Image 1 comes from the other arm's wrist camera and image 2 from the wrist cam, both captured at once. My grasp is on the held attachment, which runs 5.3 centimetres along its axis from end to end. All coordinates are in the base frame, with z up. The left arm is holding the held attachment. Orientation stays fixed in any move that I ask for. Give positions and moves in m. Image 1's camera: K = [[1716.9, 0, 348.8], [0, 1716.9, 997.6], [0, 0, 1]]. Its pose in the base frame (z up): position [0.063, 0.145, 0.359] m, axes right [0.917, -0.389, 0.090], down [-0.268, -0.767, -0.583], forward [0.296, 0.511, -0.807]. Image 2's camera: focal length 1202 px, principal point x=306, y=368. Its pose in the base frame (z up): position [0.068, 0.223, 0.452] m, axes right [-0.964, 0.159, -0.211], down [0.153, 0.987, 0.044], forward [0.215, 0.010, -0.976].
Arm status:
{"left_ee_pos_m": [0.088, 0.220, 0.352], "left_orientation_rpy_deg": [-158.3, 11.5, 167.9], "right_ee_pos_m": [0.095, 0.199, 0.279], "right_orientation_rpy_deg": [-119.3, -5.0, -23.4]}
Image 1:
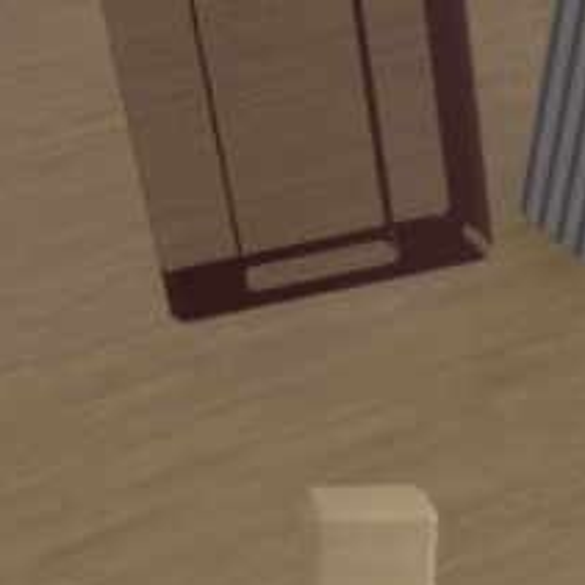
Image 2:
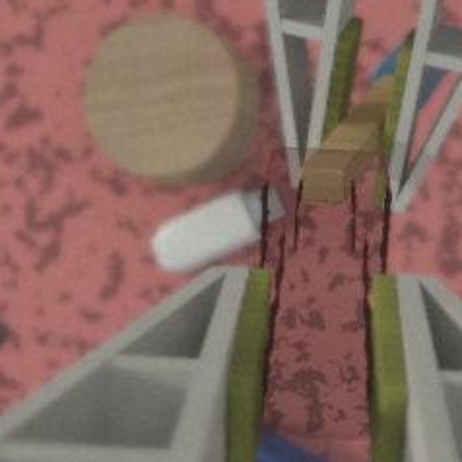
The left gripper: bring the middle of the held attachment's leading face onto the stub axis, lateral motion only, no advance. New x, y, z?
[0.091, 0.221, 0.351]
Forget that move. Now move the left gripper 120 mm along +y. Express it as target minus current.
[0.000, 0.120, 0.000]
